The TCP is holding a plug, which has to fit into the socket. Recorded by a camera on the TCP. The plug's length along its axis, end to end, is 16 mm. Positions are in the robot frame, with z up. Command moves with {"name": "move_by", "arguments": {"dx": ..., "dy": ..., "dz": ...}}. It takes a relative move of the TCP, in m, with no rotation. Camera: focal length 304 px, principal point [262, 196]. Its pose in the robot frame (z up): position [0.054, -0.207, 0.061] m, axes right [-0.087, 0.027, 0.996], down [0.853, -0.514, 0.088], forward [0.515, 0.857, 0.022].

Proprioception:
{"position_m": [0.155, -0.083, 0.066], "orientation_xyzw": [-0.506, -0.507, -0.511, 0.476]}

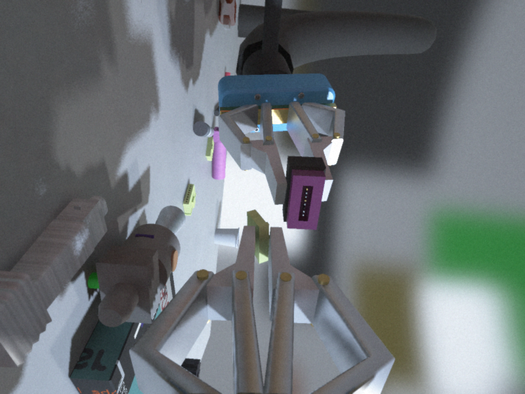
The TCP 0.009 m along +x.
{"name": "move_by", "arguments": {"dx": 0.009, "dy": 0.000, "dz": 0.000}}
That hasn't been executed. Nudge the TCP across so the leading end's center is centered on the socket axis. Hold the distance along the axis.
{"name": "move_by", "arguments": {"dx": -0.010, "dy": 0.001, "dz": 0.030}}
